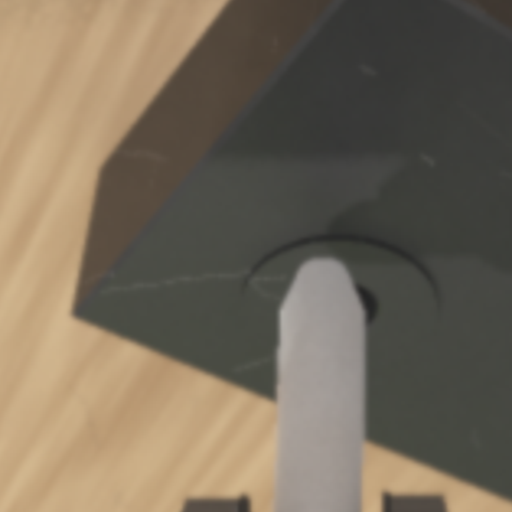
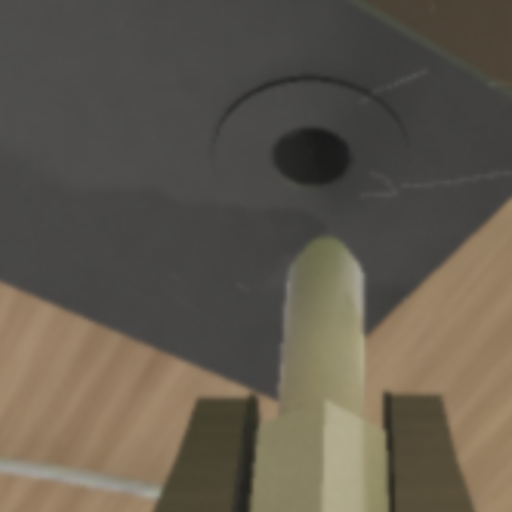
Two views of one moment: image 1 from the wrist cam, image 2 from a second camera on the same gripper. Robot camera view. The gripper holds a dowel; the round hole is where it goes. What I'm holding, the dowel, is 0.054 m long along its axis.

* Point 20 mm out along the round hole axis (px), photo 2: (306, 276)
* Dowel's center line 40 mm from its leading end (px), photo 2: (319, 480)
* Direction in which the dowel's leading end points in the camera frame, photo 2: [-0.03, -0.50, 0.86]
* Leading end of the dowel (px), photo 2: (326, 254)
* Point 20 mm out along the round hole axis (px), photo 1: (337, 446)
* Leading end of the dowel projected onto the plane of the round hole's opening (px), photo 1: (324, 242)
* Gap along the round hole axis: 4.6 mm

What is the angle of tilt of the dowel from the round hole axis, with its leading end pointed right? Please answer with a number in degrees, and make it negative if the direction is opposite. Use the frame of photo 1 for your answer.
0

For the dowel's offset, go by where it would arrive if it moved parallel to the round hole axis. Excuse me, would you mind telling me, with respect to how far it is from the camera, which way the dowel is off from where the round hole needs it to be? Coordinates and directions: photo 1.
Too near the camera

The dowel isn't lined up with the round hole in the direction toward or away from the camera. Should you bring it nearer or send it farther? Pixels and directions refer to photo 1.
Farther
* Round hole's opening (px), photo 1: (339, 310)

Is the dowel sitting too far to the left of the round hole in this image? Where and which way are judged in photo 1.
Yes

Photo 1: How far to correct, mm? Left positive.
-1.9 mm

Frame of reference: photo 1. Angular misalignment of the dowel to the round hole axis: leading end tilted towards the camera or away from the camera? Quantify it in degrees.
Towards, 11°

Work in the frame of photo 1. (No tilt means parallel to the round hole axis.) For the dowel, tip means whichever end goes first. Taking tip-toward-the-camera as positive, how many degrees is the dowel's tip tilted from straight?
11 degrees
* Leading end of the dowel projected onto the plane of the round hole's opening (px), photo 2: (326, 229)
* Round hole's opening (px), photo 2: (311, 159)
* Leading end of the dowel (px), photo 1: (323, 271)
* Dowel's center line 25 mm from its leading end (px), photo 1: (318, 478)
